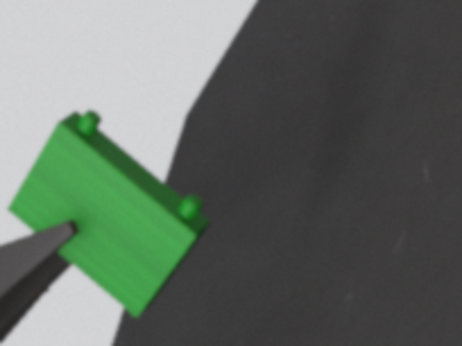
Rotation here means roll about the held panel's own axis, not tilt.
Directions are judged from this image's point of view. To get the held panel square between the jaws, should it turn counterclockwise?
No
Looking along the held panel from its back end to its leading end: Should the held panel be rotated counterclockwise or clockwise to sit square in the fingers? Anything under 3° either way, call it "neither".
Counterclockwise
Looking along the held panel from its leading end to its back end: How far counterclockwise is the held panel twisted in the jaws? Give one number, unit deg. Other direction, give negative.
17
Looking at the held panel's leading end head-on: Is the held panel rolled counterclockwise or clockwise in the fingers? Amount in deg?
Counterclockwise, 17°
